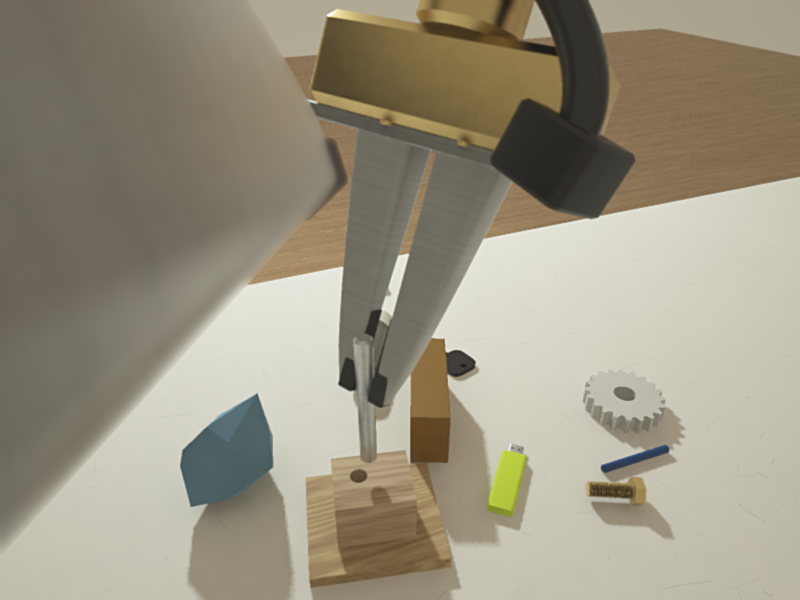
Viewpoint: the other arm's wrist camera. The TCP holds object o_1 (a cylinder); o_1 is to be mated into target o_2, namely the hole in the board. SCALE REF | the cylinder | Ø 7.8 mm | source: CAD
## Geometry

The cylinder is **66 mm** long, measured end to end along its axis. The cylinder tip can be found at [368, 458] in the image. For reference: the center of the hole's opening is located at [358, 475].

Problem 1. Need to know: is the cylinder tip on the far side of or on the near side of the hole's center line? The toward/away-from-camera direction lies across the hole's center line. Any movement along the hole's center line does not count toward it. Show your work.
Lower end at [368, 458], hole at [358, 475]
Gap along the axis ≈ 7.7 mm
Pushed straight in, it lands at [369, 470]
Its miss has a component of 5.0 px to the far side
Scale that way ≈ 1.68 px/mm
Offset = 5.0 / 1.68 = 3.0 mm
Answer: Far side
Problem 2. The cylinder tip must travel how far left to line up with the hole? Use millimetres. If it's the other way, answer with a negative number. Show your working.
Lower end at [368, 458], hole at [358, 475]
Gap along the axis ≈ 7.7 mm
Pushed straight in, it lands at [369, 470]
Its miss has a component of 10.8 px right
Scale that way ≈ 2.18 px/mm
Offset = 10.8 / 2.18 = 5.0 mm
Answer: 5.0
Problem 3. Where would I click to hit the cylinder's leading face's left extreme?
[362, 458]
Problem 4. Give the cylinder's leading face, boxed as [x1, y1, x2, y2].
[362, 454, 374, 463]
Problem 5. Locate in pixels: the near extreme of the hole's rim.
[358, 482]
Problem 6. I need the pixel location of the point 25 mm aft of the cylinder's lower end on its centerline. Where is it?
[366, 416]
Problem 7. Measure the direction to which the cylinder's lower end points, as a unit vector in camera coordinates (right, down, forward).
[0.01, 0.86, 0.51]
